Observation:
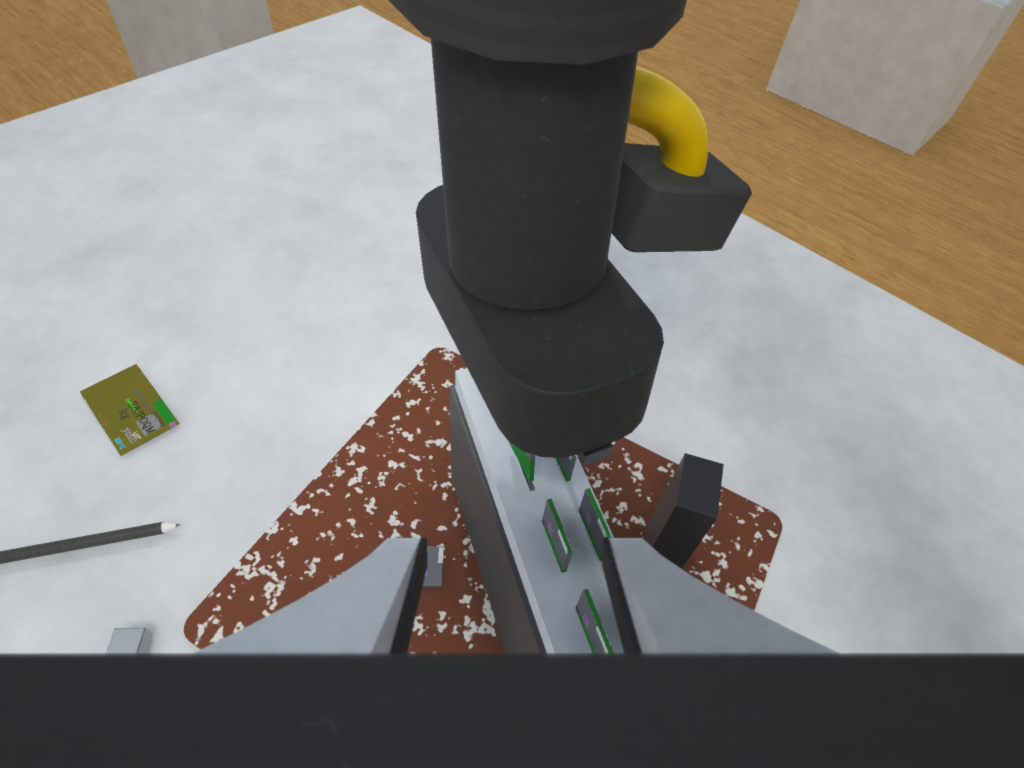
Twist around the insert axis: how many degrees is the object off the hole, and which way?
5°, counterclockwise
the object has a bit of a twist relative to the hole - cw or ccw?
ccw
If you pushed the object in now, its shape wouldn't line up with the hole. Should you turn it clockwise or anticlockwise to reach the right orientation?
Turn it clockwise.
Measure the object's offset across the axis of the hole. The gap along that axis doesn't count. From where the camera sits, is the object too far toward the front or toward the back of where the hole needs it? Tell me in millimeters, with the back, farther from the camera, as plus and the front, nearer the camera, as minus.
-1 mm
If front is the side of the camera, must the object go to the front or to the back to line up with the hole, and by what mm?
To the back, 1 mm.
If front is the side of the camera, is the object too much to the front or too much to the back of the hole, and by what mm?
Too much to the front, 1 mm.
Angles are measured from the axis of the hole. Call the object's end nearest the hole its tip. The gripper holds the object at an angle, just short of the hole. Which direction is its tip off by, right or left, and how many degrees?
Right, 4 degrees
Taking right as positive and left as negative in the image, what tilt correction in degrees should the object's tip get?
-4°
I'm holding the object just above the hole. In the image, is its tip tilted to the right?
Yes
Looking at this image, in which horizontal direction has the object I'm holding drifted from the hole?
To the left.
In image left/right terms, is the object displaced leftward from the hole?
Yes
